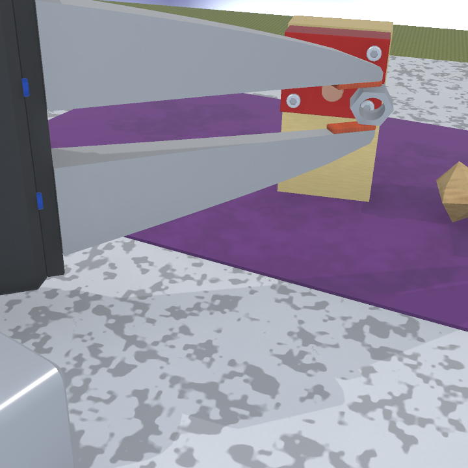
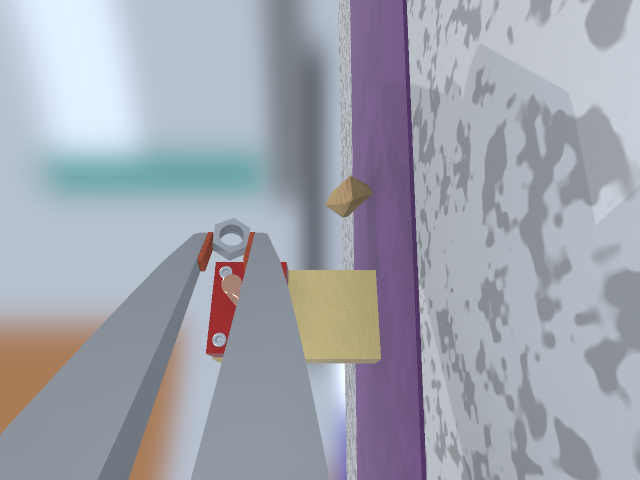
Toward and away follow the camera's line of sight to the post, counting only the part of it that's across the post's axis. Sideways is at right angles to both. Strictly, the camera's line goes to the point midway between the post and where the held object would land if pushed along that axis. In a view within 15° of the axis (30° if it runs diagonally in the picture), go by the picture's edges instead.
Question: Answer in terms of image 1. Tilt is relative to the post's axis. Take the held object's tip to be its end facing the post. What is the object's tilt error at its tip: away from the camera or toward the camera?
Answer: The tip is off by 12.4° toward the camera.
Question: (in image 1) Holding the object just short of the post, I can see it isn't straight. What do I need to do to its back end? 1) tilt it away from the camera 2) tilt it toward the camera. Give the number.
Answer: 2
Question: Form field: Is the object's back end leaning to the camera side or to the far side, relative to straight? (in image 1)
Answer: The back end leans 12.4° to the far side.
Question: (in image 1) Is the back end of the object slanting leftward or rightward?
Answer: It slants rightward.
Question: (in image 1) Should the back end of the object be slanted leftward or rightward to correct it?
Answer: It should be slanted leftward.
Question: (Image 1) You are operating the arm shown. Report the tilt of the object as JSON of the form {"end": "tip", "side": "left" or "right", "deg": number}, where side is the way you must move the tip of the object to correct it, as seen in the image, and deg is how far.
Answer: {"end": "tip", "side": "right", "deg": 6.7}
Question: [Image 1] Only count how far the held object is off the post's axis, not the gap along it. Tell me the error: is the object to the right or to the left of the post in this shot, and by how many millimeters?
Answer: To the right, 14.1 millimeters
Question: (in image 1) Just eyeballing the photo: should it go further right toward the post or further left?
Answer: It should go further left.
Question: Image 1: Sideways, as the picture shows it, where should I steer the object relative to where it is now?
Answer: Further left
